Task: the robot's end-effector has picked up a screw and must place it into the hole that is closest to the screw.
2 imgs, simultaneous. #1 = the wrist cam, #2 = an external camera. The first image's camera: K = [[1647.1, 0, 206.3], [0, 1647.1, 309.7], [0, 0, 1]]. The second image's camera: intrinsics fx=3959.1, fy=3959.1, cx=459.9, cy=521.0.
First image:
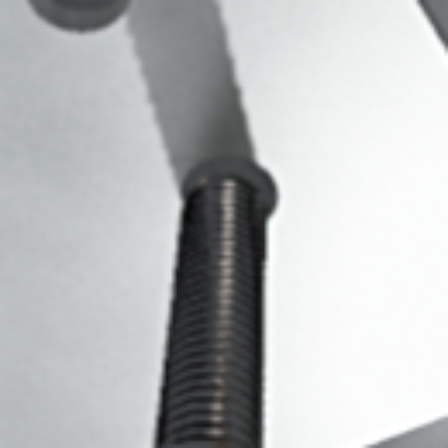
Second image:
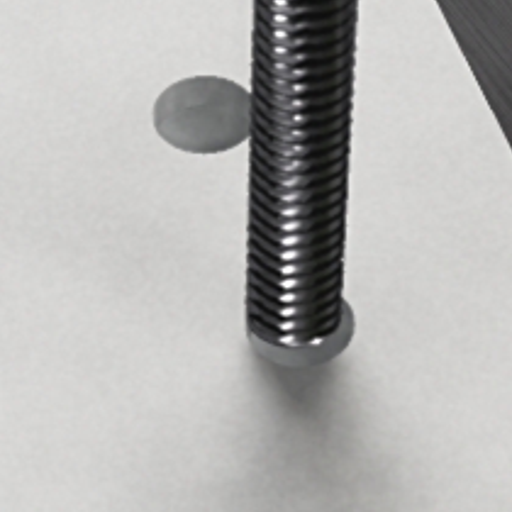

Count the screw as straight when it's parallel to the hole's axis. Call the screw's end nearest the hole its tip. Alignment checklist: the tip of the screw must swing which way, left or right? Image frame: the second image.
right
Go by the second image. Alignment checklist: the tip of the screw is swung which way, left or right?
left
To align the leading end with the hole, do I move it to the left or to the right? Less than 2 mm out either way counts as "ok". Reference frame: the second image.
ok
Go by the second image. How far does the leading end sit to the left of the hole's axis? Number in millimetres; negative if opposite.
0.7
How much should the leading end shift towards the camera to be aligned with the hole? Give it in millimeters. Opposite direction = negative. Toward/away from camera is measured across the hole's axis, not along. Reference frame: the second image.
-0.7
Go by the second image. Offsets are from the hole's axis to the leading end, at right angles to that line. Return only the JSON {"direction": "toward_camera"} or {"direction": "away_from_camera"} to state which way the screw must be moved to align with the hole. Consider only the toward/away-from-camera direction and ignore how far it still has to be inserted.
{"direction": "away_from_camera"}
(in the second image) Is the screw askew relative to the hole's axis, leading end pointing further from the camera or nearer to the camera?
Nearer
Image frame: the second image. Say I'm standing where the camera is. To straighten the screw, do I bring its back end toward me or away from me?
Toward
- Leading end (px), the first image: (224, 211)
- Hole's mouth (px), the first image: (229, 196)
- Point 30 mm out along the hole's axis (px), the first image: (218, 383)
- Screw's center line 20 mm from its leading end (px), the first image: (218, 308)
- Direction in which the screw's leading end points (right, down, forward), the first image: [0.04, -0.53, 0.85]
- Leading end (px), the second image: (293, 318)
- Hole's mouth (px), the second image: (300, 323)
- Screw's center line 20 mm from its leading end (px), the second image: (299, 163)
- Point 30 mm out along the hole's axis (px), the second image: (298, 120)
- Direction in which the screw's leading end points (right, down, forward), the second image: [-0.06, 0.71, 0.71]
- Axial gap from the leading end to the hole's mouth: 1.7 mm
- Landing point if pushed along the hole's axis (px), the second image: (293, 329)
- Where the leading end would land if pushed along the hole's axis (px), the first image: (224, 201)
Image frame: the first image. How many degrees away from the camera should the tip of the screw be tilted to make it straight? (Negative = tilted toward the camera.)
-9°
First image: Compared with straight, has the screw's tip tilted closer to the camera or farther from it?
Farther from the camera.
